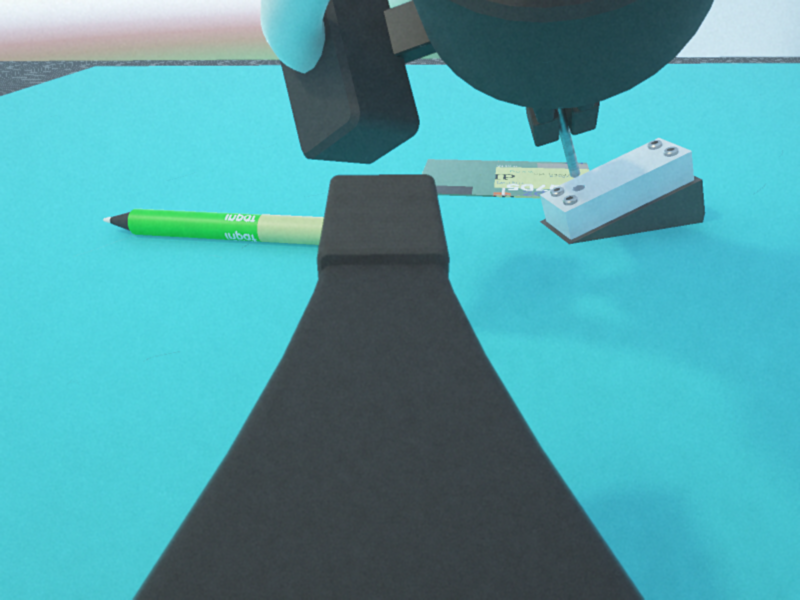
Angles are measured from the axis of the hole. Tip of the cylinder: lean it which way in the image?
Left
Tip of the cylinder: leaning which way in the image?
Right
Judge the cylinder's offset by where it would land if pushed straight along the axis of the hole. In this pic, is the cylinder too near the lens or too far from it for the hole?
Too far
